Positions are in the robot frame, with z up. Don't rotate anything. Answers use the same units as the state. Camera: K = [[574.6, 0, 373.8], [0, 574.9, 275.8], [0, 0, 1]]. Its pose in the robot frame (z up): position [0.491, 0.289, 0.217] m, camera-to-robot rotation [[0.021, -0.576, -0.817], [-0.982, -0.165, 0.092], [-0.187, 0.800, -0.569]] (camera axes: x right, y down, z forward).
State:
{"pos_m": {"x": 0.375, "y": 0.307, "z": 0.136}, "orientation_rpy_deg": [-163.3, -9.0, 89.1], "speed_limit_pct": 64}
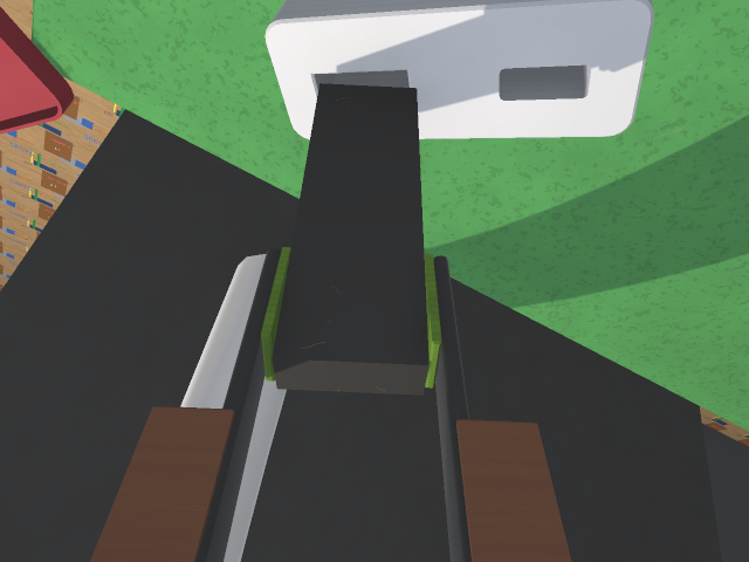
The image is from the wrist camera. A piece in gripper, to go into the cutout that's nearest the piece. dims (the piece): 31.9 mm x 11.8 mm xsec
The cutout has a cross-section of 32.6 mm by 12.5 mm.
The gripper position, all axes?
{"x": 0.375, "y": 0.307, "z": 0.136}
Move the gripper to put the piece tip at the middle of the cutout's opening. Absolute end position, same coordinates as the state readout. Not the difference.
{"x": 0.375, "y": 0.310, "z": 0.130}
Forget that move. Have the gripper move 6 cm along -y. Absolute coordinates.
{"x": 0.375, "y": 0.247, "z": 0.136}
